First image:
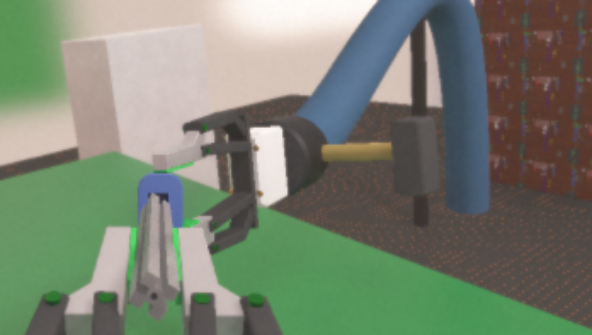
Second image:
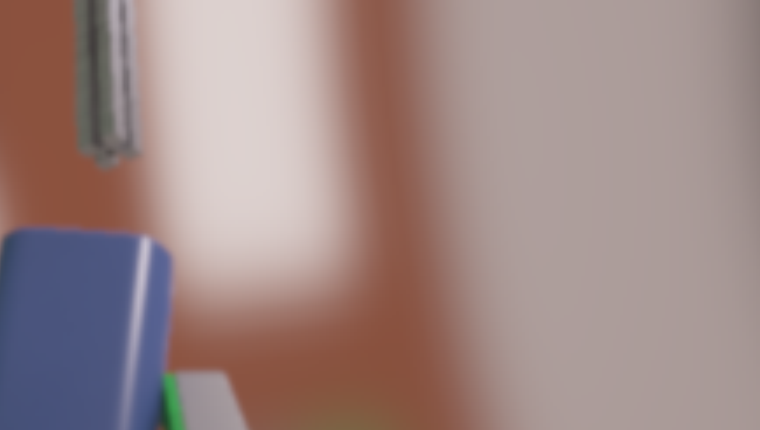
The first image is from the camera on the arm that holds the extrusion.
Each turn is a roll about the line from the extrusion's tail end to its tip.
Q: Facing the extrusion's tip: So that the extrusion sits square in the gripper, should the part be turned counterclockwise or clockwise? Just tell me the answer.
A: clockwise
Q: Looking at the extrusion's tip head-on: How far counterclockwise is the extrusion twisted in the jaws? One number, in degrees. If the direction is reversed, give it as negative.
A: 32
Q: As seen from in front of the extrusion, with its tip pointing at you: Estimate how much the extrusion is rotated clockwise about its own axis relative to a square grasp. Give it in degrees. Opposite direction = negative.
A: -32
